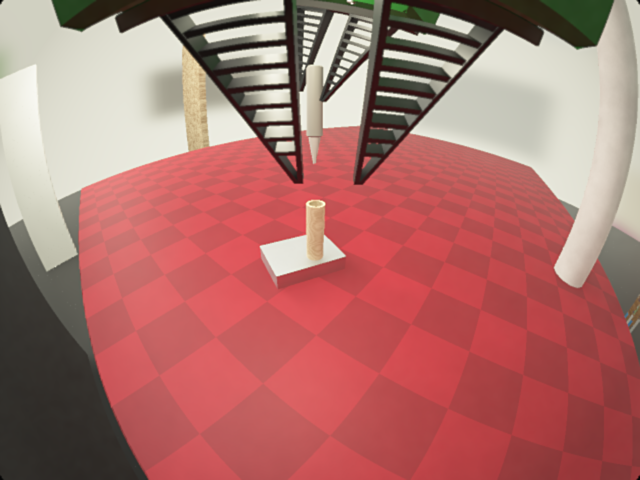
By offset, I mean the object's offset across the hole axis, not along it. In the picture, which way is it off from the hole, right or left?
left
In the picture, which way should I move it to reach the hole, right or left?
right
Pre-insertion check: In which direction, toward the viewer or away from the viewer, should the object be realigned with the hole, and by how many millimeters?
Toward the viewer, 6.9 mm
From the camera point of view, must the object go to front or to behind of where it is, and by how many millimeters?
To front, 6.9 mm
